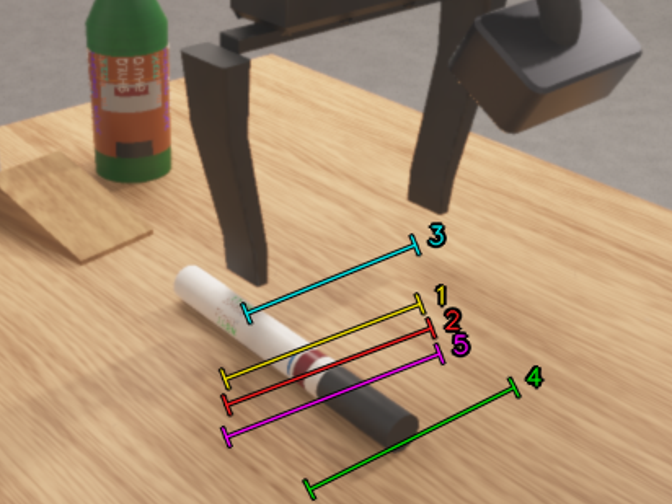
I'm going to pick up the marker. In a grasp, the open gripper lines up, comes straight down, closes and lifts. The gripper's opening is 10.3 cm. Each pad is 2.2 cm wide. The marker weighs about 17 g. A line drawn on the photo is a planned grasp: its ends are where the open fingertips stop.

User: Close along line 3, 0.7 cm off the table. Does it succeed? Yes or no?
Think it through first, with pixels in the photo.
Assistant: Open fingertips: (246, 313) and (415, 245)
Way in: a finger hits the marker at (232, 297).
Answer: No
